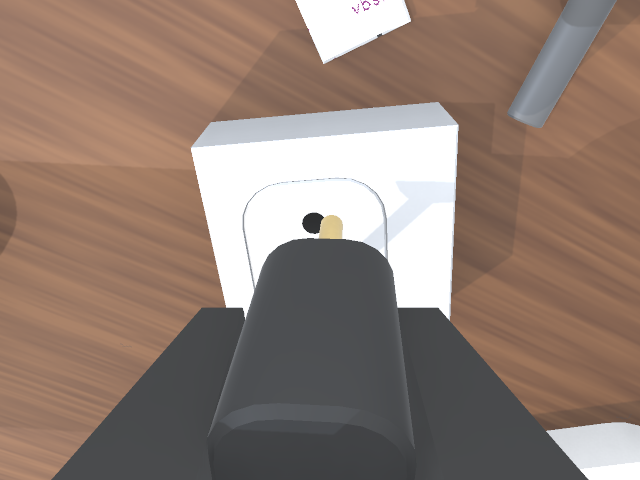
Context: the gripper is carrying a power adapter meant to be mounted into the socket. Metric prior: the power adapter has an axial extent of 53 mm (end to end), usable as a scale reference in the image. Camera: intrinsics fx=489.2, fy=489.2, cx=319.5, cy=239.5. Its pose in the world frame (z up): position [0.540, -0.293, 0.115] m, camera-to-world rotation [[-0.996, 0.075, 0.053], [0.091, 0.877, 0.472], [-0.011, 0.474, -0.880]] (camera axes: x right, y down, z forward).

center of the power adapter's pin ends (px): (331, 264)
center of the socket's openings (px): (318, 260)
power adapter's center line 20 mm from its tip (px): (326, 326)
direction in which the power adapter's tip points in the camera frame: [0.07, -0.48, 0.88]
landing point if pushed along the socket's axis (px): (330, 244)
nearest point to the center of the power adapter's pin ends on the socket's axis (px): (317, 281)
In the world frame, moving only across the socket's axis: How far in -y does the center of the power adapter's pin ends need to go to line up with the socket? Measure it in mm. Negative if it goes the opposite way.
-3.9
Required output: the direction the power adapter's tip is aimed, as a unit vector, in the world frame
[-0.05, 0.00, -1.00]
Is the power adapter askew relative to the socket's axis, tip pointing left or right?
right
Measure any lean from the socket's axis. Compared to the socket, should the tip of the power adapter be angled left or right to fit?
Left.
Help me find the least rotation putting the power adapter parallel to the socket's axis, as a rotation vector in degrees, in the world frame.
[0, -3, 0]
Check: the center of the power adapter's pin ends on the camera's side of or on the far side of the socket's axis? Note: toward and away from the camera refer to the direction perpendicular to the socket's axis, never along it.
camera's side
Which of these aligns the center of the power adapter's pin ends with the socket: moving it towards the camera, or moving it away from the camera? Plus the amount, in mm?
4.1 mm away
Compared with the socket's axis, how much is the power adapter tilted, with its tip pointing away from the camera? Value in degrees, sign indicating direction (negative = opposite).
0
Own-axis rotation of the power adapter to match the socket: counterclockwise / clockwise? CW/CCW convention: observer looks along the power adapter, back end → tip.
counterclockwise
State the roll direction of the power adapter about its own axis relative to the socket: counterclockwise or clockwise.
clockwise
